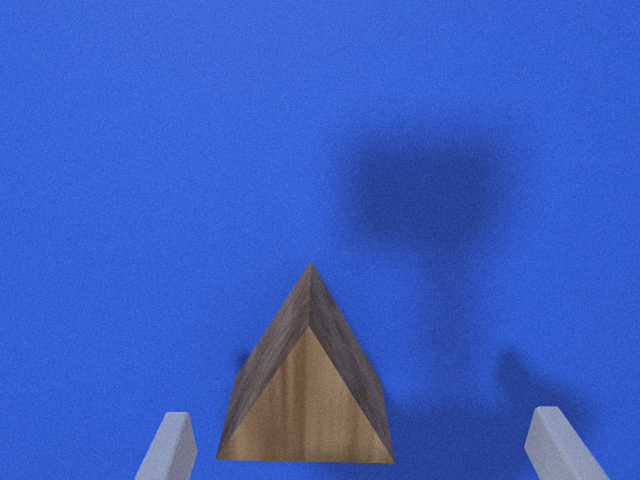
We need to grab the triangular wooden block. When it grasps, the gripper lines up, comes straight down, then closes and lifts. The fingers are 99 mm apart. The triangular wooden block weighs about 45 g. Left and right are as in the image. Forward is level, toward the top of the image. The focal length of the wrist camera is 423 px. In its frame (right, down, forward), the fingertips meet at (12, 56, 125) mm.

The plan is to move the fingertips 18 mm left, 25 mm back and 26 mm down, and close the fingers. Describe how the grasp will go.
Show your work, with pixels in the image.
Open fingertips: (173, 421) and (437, 417)
Their height above the table: 27 mm
Way in: clear.
The fingers overlap it by 13 mm from their tips.
Width at the pads: 63 mm
Once gripped, the pads press on it about 5° from head-on.
Weight: about 45 g
Center of mass: (307, 378), 15 mm horizontally from the middle of where it's gripped
The pads can hold that.
Answer: It's held firmly, and lifts cleanly.

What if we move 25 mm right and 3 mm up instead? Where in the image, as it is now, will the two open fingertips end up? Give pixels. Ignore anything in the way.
(277, 442) and (622, 437)
